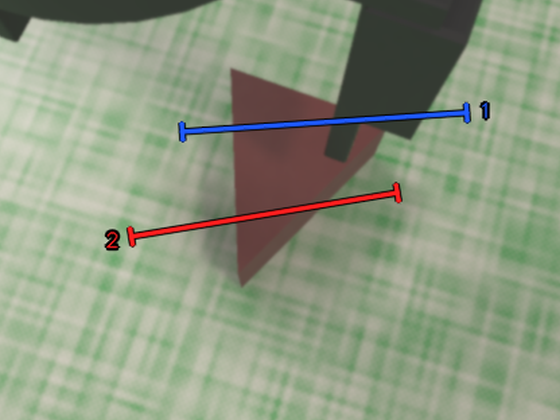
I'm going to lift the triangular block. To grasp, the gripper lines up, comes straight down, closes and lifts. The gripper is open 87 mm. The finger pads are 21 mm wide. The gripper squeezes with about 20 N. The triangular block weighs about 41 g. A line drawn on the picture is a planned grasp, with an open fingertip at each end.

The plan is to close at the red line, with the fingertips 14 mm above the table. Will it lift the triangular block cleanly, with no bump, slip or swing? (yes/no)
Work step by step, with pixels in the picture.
Open fingertips: (131, 236) and (397, 192)
Way in: clear.
The fingers overlap it by 13 mm from their tips.
Width at the pads: 29 mm
Once gripped, the pads press on it about 25° from head-on.
Weight: about 41 g
Center of mass: (285, 166), 15 mm horizontally from the middle of where it's gripped
The pads can hold that.
Answer: yes
